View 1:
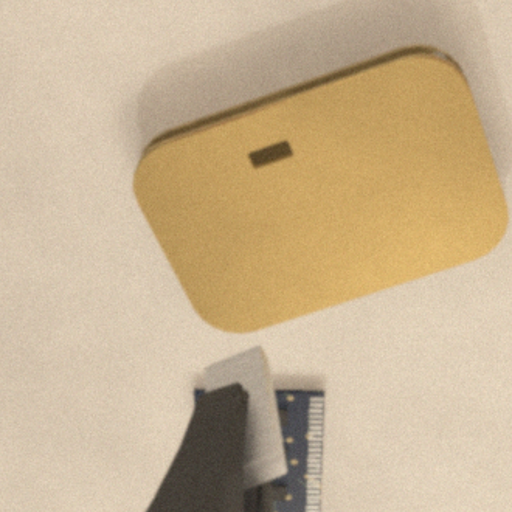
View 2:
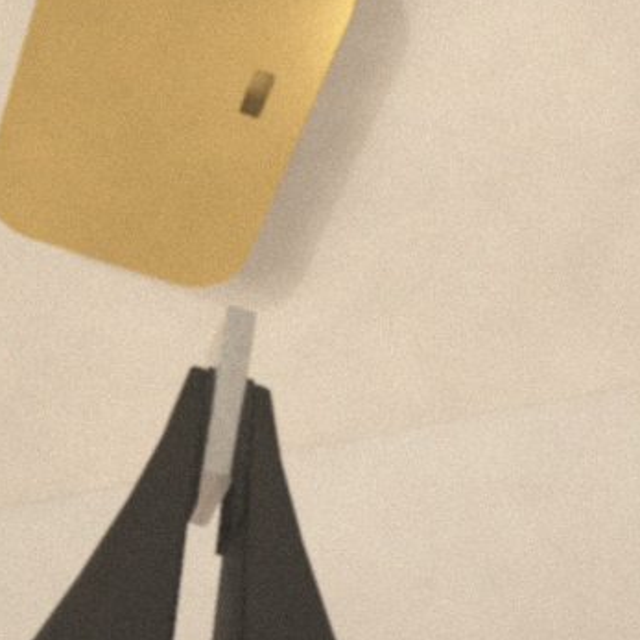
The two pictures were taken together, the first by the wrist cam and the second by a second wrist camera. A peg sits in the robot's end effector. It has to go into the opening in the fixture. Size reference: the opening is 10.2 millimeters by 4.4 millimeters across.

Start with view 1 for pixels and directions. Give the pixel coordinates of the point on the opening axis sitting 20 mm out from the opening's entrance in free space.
(266, 192)
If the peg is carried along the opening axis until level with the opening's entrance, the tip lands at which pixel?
(263, 156)
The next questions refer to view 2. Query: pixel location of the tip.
(231, 334)
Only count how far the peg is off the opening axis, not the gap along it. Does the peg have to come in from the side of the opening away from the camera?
No
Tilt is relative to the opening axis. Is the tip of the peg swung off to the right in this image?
Yes.
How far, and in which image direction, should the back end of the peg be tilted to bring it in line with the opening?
2.1° to the right
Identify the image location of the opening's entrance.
(257, 93)
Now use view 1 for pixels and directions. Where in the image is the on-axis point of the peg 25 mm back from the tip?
(247, 464)
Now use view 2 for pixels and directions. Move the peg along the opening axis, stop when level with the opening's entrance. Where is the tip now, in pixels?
(261, 86)
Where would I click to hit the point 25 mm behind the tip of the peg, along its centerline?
(205, 482)
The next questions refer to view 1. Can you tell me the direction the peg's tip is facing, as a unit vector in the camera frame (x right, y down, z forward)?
[-0.19, -0.44, 0.88]
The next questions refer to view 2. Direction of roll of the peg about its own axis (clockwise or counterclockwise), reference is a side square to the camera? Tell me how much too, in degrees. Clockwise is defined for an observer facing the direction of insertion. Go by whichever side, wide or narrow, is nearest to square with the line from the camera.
Clockwise, 11.6 degrees
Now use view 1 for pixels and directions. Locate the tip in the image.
(236, 365)
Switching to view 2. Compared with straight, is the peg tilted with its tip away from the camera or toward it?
It's tilted with its tip toward the camera.
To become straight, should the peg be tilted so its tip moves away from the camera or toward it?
It should be tilted so its tip moves away from the camera.
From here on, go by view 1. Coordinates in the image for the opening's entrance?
(270, 154)
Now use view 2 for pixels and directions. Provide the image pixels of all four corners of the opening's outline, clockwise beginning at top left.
(255, 67), (277, 75), (259, 119), (237, 112)
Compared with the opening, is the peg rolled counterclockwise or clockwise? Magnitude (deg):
0.0 degrees
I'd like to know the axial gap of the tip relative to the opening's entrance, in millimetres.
82.2 mm
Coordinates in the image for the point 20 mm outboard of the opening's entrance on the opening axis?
(251, 139)
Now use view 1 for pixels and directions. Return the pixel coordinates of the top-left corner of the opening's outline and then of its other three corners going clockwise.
(246, 153), (287, 139), (294, 155), (253, 169)
